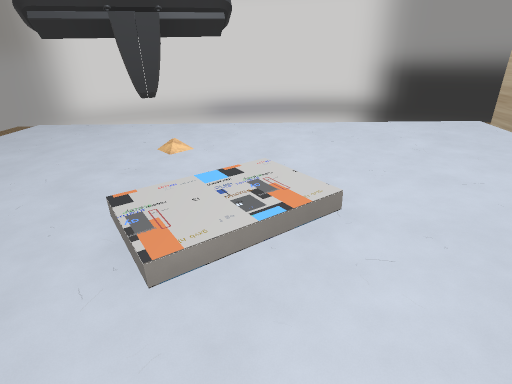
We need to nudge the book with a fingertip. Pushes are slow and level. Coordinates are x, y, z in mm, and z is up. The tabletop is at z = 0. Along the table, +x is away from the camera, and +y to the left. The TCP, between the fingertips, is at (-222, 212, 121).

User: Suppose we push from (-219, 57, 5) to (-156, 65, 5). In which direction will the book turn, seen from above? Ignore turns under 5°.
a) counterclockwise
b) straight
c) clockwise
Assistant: a
